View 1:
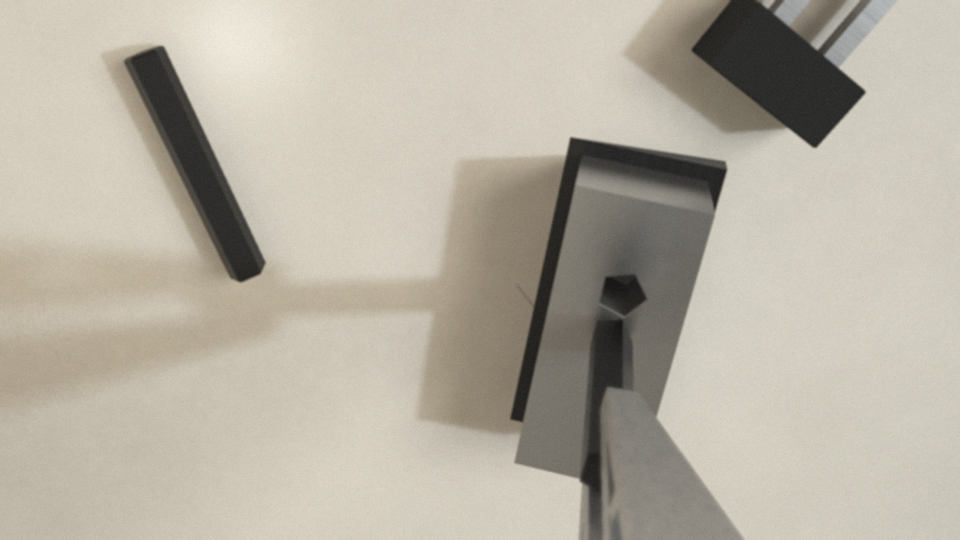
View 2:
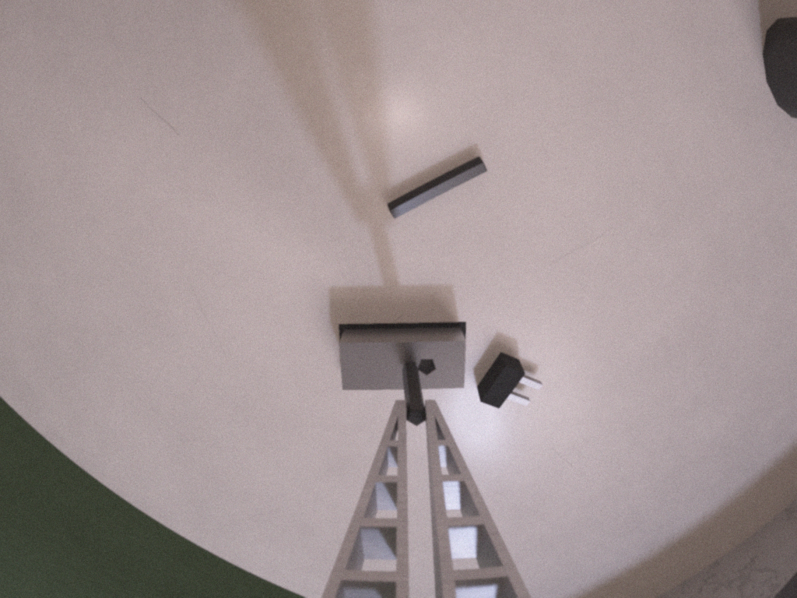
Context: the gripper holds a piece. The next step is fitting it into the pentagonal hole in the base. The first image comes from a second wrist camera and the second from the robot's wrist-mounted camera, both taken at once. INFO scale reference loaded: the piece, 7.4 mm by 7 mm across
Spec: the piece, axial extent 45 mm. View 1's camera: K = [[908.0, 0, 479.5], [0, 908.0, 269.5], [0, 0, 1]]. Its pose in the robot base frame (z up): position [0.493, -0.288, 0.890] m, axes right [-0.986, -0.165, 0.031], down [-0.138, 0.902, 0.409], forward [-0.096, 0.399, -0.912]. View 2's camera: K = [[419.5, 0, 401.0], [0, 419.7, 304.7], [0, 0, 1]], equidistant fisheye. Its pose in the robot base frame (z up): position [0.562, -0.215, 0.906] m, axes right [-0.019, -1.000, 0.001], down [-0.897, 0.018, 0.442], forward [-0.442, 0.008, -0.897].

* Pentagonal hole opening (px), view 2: (426, 366)

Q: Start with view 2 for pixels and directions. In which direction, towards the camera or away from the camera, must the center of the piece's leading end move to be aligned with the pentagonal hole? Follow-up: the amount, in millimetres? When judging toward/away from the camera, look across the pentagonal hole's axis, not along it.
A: Away, 1 mm

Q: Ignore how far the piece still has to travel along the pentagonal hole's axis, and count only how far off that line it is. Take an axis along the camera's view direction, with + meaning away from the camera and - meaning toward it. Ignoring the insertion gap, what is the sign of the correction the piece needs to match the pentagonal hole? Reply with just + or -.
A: +
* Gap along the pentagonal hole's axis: 1 mm
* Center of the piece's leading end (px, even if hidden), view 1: (611, 335)
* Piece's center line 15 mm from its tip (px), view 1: (609, 373)
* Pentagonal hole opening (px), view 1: (622, 294)

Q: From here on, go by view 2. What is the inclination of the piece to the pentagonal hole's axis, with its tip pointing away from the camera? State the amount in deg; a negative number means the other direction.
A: -1

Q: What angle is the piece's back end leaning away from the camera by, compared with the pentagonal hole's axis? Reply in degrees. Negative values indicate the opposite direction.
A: 1
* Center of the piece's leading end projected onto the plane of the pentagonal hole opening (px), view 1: (611, 332)
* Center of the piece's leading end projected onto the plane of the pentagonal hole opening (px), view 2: (410, 366)
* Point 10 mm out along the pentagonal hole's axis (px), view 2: (427, 375)
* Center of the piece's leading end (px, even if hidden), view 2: (410, 367)
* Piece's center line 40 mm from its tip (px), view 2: (416, 411)
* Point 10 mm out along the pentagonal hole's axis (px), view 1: (620, 318)

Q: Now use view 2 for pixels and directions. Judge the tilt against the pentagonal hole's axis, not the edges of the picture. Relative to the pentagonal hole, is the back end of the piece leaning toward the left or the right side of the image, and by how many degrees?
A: Toward the right side, 2 degrees

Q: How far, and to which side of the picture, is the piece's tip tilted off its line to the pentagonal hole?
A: 2° to the left
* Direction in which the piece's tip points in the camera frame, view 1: [0.15, -0.34, 0.93]
